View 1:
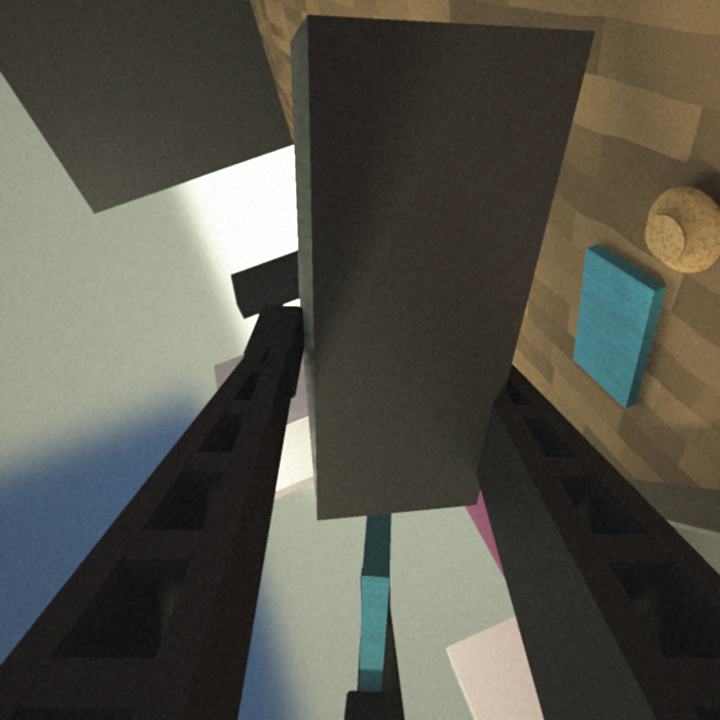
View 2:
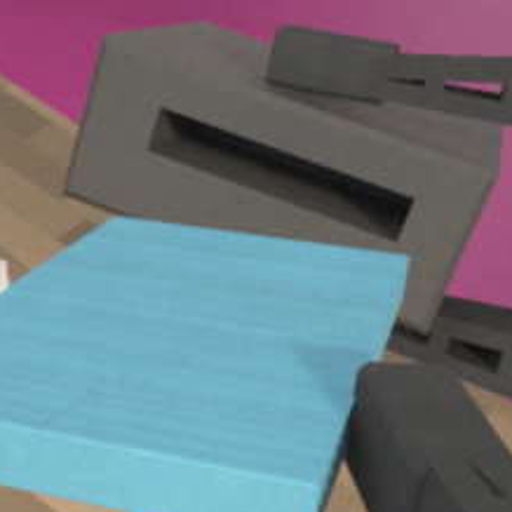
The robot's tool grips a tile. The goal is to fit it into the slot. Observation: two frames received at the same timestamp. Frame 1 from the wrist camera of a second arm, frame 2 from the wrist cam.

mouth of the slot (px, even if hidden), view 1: (356, 403)
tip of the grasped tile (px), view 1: (380, 498)
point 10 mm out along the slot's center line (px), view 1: (355, 434)
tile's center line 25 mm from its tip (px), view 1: (377, 554)
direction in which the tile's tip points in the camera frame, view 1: [0.01, -0.84, -0.54]
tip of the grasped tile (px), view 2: (254, 255)
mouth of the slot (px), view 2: (276, 173)
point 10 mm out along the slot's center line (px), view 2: (265, 182)
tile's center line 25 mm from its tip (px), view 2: (216, 299)
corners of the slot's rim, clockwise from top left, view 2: (160, 106), (415, 198), (396, 242), (146, 150)
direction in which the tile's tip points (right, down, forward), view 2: [0.34, -0.41, 0.85]
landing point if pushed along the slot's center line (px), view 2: (288, 219)
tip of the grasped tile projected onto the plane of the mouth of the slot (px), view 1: (387, 414)
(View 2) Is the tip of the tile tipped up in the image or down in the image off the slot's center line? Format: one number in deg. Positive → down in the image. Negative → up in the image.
-1
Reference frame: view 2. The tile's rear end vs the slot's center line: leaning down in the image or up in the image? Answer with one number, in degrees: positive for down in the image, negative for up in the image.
1
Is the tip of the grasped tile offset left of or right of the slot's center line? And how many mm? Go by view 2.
2.7 mm right
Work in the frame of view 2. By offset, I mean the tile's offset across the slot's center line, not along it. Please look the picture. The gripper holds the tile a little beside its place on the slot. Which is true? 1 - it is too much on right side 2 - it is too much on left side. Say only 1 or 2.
1
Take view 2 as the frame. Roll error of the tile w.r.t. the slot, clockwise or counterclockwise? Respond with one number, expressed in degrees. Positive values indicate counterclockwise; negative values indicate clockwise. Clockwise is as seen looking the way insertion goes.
13
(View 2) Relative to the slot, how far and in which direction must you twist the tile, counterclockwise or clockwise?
Twist it 13° clockwise.
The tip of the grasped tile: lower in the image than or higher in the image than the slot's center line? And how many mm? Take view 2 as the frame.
8.0 mm lower
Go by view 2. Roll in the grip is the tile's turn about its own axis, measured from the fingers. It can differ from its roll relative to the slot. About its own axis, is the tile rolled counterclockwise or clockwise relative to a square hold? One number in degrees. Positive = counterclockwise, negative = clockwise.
0
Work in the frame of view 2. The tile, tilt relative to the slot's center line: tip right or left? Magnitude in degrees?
0°
